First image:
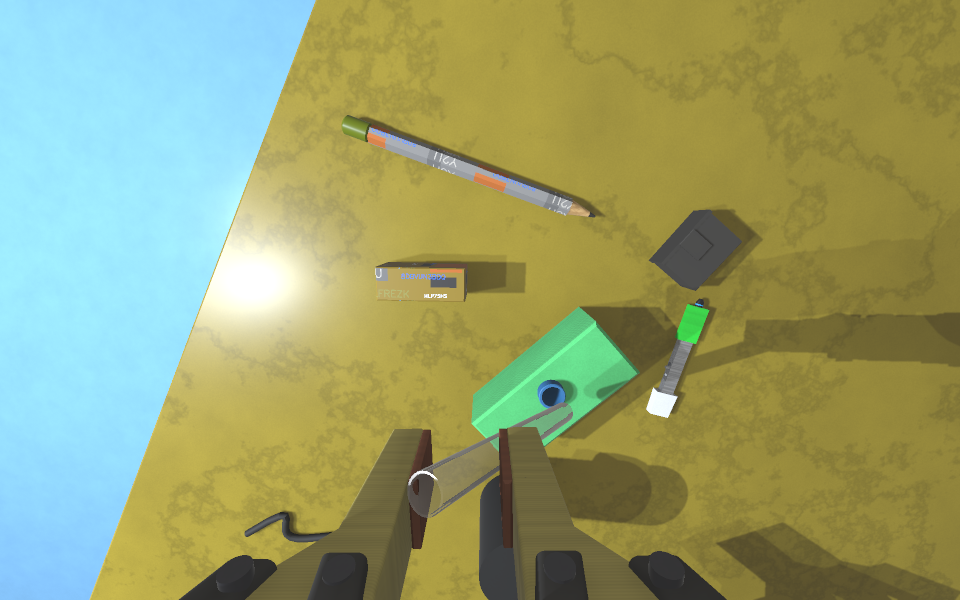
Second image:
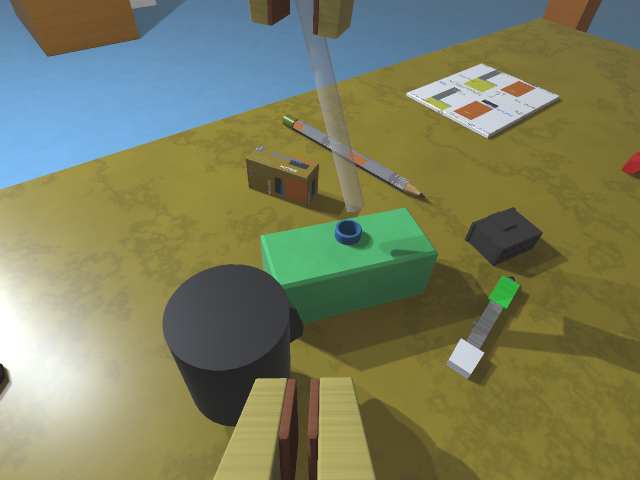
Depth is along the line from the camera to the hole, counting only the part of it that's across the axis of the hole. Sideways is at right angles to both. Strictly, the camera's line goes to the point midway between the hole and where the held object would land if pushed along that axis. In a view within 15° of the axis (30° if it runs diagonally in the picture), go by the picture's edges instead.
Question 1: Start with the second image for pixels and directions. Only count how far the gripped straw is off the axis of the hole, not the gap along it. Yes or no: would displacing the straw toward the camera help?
No
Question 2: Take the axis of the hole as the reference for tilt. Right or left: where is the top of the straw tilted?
left
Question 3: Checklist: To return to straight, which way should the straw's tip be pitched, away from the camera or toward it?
The tip should be pitched 25° away from the camera.
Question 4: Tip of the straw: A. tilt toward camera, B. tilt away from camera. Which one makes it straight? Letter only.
B
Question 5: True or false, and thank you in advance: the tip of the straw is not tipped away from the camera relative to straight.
True
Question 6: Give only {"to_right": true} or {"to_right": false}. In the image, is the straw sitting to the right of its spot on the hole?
{"to_right": true}
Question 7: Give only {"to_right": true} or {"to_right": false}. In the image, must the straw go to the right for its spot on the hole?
{"to_right": false}
